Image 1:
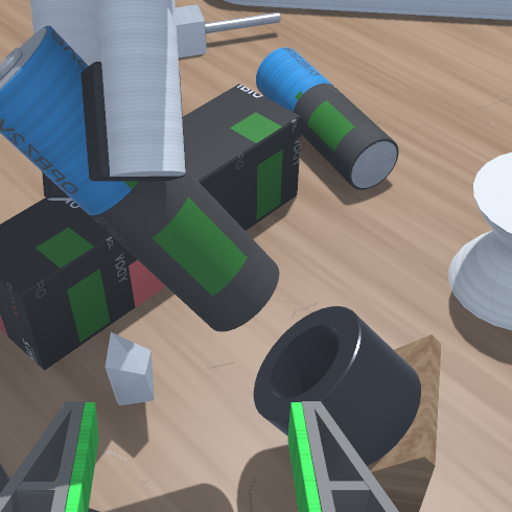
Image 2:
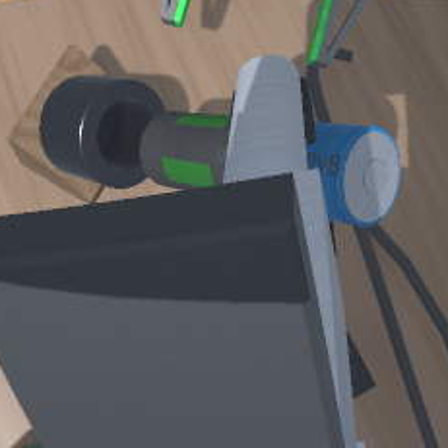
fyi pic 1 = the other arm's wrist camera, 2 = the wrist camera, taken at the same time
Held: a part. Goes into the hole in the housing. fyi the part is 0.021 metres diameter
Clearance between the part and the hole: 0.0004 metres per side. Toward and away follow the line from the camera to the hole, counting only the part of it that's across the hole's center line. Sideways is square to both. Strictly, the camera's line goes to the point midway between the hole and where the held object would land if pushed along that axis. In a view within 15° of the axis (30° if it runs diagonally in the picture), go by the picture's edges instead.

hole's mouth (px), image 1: (303, 361)
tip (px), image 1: (243, 296)
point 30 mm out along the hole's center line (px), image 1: (219, 287)
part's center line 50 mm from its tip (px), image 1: (88, 142)
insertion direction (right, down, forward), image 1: [0.70, 0.55, 0.46]
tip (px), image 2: (169, 148)
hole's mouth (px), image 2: (126, 134)
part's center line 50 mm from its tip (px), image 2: (302, 167)
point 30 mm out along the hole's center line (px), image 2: (191, 148)
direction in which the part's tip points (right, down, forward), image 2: [-0.61, 0.02, 0.79]
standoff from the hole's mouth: 23.5 mm
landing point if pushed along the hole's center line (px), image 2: (120, 138)
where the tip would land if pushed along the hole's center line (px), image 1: (308, 353)
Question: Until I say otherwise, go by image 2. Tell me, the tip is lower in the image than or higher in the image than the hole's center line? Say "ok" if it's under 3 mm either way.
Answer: ok
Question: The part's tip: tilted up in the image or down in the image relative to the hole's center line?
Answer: down
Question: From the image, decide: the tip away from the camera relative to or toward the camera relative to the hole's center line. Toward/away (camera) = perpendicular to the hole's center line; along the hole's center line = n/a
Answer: toward
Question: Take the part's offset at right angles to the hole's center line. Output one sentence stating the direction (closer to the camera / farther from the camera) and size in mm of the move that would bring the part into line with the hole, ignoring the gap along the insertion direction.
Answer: Move it 1.9 mm farther from the camera.
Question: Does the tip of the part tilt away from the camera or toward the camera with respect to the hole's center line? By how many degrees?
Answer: away, 4°
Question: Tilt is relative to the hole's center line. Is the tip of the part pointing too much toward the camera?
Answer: No
